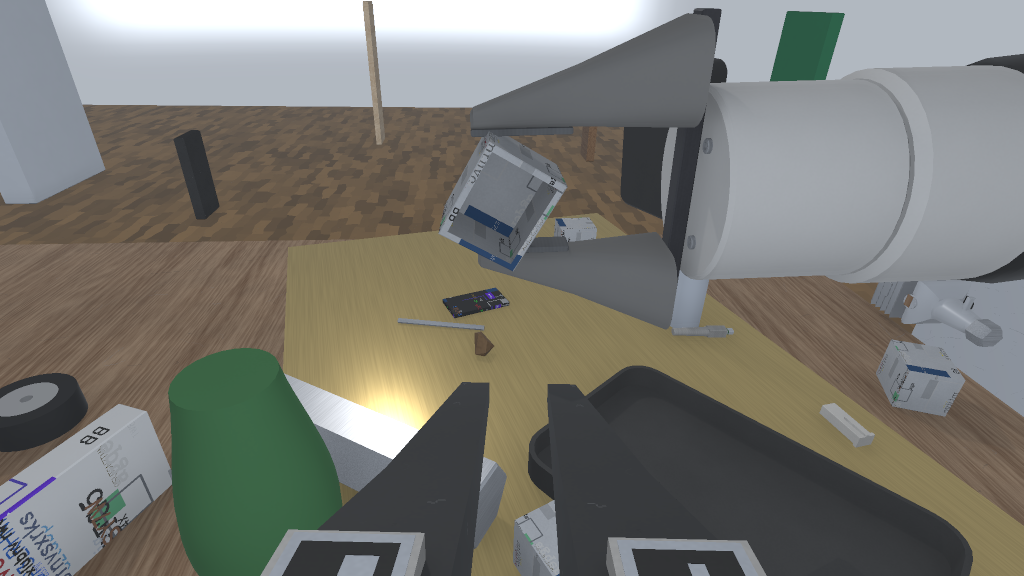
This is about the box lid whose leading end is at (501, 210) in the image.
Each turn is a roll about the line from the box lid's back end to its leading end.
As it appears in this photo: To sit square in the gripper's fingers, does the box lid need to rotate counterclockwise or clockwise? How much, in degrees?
Counterclockwise, 31°
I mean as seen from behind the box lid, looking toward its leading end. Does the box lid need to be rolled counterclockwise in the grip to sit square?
No
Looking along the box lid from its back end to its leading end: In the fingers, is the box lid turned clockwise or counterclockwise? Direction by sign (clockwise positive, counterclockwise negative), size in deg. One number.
-31
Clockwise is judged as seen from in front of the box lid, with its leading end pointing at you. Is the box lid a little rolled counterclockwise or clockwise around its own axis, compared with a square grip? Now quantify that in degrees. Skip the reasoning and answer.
Clockwise, 31°
